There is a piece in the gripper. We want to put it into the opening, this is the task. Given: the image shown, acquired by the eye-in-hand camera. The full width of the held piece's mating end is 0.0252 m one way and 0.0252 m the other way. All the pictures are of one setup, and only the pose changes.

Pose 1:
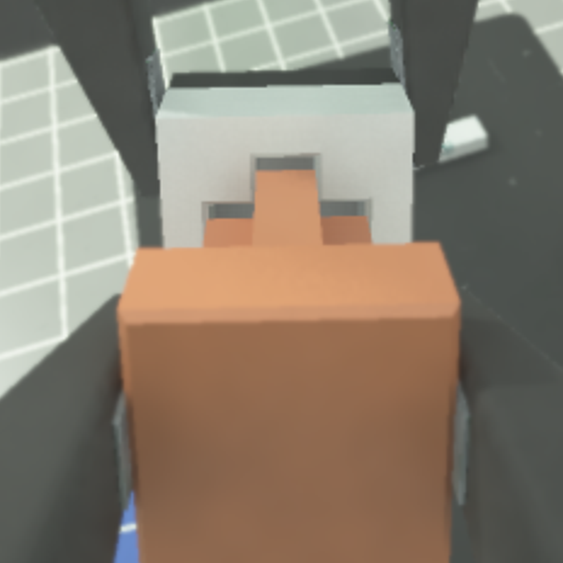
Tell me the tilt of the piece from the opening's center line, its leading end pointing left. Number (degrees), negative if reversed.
0
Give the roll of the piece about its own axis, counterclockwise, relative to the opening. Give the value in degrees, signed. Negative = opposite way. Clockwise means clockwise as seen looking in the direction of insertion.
0
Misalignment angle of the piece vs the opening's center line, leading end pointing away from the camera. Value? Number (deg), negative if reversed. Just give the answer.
0
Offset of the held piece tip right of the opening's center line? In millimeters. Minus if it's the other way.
0.0
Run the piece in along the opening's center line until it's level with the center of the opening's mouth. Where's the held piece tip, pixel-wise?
(287, 232)
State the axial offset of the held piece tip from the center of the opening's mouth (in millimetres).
3.7

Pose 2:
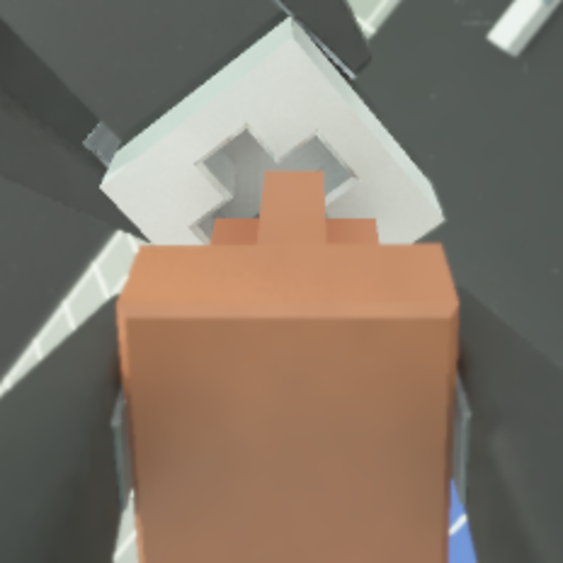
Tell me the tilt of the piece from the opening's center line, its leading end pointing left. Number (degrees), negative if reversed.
-2
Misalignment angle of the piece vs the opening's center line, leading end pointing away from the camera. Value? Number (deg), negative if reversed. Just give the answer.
0
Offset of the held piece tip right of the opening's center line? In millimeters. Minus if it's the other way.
3.5
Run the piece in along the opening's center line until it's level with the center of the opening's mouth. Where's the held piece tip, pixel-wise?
(294, 224)
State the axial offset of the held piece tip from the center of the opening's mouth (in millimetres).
6.4

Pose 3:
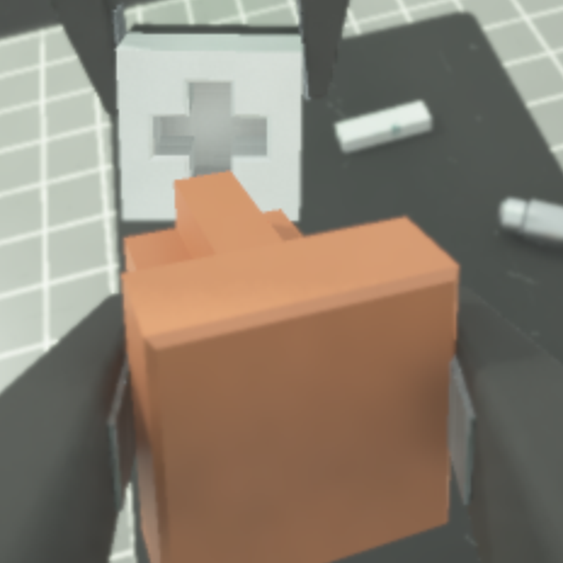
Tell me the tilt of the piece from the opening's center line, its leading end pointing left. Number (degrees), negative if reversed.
19
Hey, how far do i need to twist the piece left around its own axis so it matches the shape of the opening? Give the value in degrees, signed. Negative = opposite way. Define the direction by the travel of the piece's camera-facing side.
-2
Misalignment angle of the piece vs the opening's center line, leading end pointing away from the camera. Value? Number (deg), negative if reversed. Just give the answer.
4
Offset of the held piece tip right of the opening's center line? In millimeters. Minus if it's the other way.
3.0
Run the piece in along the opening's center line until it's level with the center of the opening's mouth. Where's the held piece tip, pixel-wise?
(227, 119)
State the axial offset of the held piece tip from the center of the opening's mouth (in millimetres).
57.3

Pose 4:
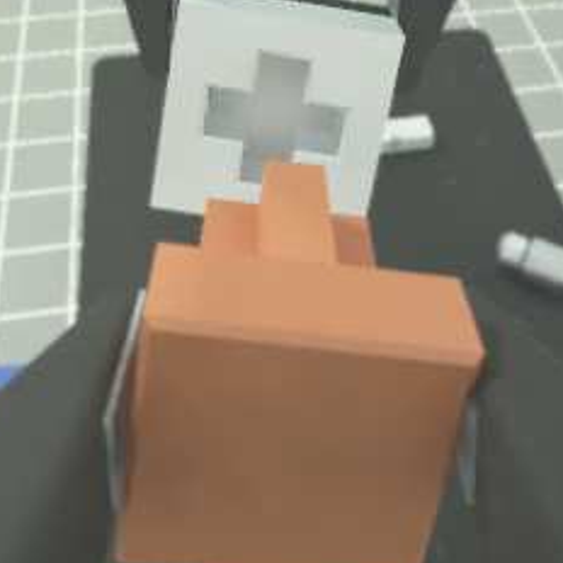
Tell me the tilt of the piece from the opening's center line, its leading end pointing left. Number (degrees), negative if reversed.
1
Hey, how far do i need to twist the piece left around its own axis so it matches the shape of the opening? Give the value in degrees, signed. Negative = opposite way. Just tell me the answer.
-1
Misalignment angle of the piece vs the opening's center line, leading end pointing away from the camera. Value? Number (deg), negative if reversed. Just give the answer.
-5
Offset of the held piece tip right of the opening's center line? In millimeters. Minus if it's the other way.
1.5
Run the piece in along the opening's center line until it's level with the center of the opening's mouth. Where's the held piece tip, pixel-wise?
(282, 167)
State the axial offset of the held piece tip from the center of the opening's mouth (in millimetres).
24.8

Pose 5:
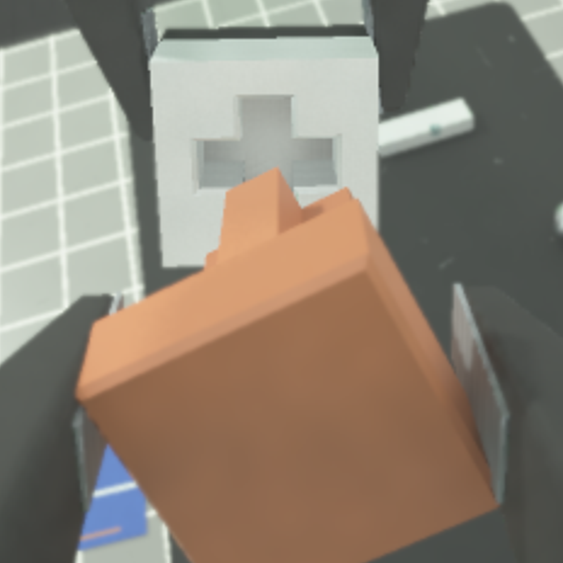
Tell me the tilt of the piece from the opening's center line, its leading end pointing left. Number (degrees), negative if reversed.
0
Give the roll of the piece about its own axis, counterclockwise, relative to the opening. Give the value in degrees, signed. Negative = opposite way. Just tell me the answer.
27
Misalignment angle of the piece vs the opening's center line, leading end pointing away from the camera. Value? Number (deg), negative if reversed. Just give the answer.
0
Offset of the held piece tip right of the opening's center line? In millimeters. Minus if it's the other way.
3.8
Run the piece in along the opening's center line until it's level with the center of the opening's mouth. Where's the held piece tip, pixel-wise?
(287, 183)
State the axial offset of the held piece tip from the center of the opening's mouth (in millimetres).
22.2

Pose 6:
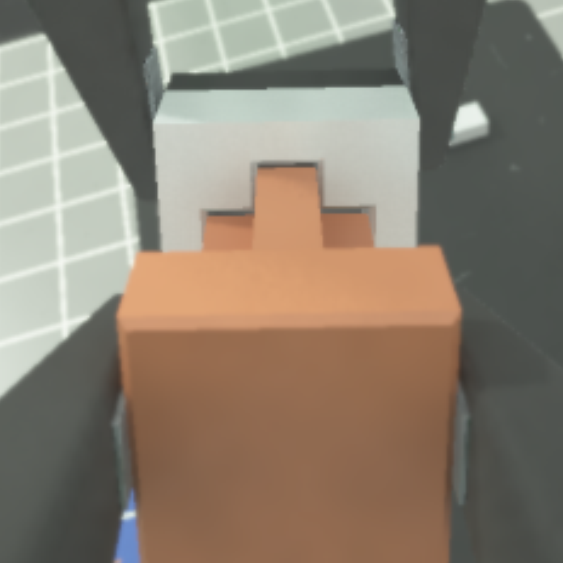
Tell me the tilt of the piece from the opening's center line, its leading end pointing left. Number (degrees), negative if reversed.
0
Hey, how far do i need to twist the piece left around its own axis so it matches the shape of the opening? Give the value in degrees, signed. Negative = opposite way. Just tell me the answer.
0
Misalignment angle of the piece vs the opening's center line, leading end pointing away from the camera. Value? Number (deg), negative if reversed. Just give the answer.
0
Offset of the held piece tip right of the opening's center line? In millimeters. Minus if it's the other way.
-0.1
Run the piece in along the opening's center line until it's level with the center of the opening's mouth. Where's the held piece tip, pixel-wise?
(287, 239)
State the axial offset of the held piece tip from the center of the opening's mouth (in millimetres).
0.2

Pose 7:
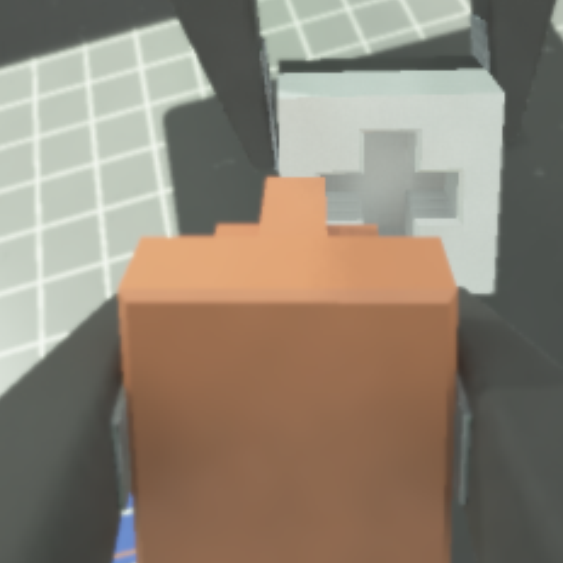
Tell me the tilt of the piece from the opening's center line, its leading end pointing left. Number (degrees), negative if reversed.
-2
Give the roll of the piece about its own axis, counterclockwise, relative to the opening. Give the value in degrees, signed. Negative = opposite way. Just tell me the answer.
0
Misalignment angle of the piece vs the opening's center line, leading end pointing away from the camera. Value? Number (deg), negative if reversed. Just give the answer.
4
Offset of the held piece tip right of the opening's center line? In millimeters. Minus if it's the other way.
-17.0
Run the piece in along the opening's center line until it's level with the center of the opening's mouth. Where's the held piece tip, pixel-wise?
(294, 189)
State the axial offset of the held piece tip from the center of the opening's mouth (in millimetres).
22.3
